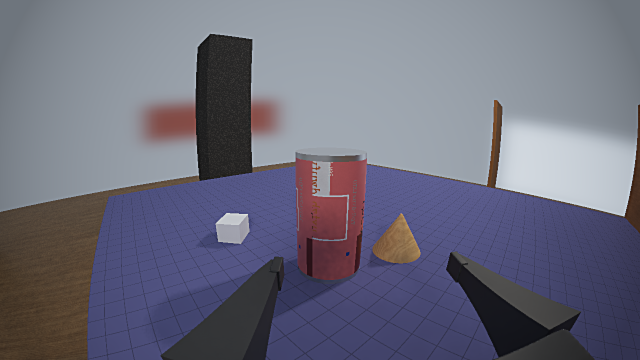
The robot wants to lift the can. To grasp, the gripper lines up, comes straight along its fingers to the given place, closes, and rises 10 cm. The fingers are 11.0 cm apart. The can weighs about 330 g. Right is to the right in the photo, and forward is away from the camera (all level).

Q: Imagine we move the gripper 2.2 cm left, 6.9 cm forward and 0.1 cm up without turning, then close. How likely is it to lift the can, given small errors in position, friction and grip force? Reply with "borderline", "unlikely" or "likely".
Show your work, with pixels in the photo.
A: Open fingertips: (269, 222) and (392, 222)
Their height above the table: 6.2 cm
Way in: clear.
The fingers overlap it by 0.6 cm from their tips.
They meet a corner or a slope.
That's too steep for friction to hold.
Answer: unlikely

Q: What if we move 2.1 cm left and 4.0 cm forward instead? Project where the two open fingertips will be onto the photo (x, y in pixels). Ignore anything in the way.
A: (264, 237) and (403, 237)

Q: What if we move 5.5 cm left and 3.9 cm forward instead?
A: (224, 235) and (362, 239)
